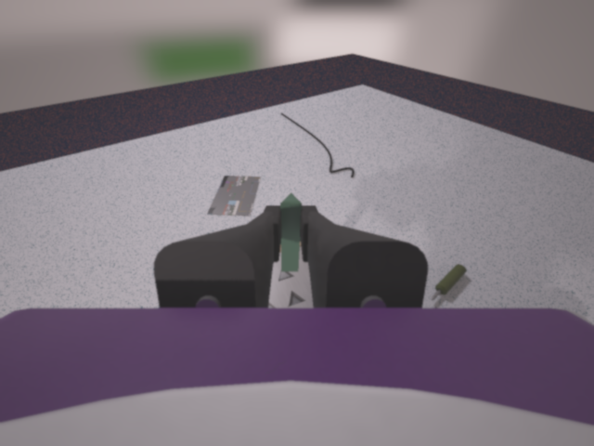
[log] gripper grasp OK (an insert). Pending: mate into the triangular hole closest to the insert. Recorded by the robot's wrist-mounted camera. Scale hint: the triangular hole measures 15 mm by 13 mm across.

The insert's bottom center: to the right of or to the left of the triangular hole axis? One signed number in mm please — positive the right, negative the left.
-3.8
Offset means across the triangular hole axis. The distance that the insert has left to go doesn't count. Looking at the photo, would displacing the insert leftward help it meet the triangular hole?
No
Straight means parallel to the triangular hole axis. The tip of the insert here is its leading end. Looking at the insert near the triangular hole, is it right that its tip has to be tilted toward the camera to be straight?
No
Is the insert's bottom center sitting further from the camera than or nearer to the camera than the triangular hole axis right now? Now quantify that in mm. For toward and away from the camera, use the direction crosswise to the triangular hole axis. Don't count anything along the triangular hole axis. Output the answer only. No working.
5.6 mm further
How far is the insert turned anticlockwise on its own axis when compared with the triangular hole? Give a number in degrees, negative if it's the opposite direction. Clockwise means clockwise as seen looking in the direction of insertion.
-20
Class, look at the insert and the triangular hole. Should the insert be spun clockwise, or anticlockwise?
anticlockwise
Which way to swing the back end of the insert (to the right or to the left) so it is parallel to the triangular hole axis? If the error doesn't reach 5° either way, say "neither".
neither
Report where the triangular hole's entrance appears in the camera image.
(295, 299)
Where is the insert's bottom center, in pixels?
(289, 268)
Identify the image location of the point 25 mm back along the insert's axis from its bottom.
(290, 244)
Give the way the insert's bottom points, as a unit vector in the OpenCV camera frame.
[-0.01, 0.75, 0.66]
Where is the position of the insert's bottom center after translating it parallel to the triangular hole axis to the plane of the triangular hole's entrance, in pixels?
(290, 292)
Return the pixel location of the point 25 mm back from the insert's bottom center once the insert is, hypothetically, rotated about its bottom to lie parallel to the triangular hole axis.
(289, 245)
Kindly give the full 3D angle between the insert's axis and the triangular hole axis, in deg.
2
